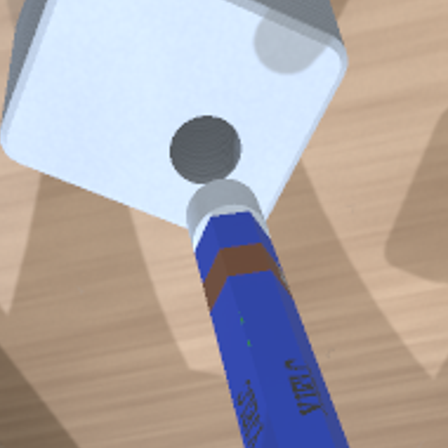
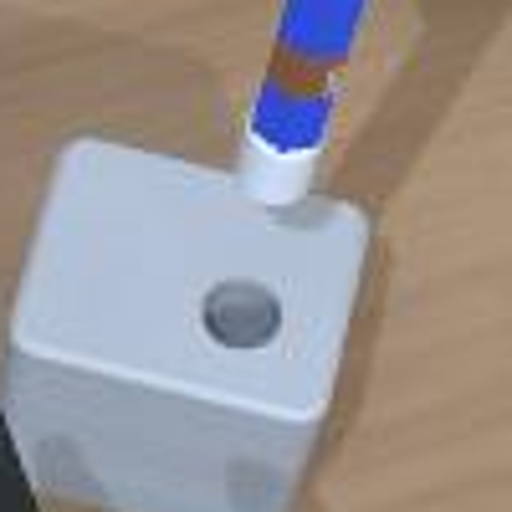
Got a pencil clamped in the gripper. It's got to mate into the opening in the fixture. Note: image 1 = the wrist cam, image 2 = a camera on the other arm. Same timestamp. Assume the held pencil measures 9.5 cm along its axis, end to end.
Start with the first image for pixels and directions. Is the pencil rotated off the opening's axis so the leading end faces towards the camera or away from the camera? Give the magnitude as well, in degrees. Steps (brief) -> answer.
Leading end at [221, 211]
30 mm back along its center line: [260, 333]
If it were straight, that would be at [240, 363]
The difference has a component of 25.4 px towards the camera
At about 9.11 px/mm, that's 25.4 / 9.11 = 2.8 mm
Its back end leans asin(2.8 / 30) = 5° that way, so its leading end points away from the camera
So: Away, 5°

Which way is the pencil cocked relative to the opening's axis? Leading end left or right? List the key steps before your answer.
Leading end at [221, 211]
30 mm back along its center line: [260, 333]
If it were straight, that would be at [240, 363]
The difference has a component of 23.4 px right
At about 10.82 px/mm, that's 23.4 / 10.82 = 2.2 mm
Its back end leans asin(2.2 / 30) = 4° that way, so its leading end points left
So: Left

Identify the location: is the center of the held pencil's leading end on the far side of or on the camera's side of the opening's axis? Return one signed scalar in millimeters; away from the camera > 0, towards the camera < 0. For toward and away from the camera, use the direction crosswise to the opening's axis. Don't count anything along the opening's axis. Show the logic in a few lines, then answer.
The first image: leading end at [221, 211], opening at [205, 150]
The second image: leading end at [270, 179], opening at [241, 313]
Let g be the gap along the axis, d the offset away from the first image's camera, and s the offset to the right in the first image
s ≈ 1.1 mm
In the first image it looks 6.6 mm out along the axis: 0.42 g + 0.91 d - 0.01 s = 6.6
In the second image it looks 14.3 mm out along the axis: 0.49 g - 0.73 d + 0.48 s = 14.3
Solving: g = 23.1 mm, d = -3.4 mm
So: -3.4
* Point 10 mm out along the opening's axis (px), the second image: [254, 269]
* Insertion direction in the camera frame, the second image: [-0.02, 0.44, 0.90]
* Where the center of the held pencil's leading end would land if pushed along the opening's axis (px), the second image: [240, 284]
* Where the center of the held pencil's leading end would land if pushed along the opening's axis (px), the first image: [210, 122]

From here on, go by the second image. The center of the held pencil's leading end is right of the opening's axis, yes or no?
No

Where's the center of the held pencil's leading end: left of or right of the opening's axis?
Left

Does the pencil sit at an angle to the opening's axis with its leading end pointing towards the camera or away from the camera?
Towards
